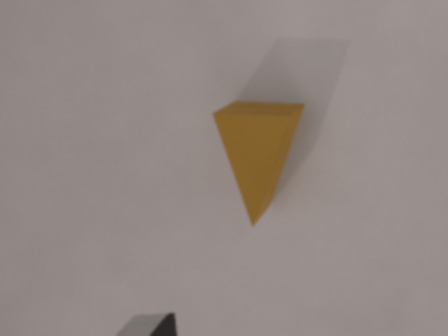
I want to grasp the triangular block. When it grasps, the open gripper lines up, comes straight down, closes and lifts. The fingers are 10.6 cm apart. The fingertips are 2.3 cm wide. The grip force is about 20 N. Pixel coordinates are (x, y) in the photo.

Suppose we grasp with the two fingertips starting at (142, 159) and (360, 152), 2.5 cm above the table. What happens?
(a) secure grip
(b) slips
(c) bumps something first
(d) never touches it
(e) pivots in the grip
a
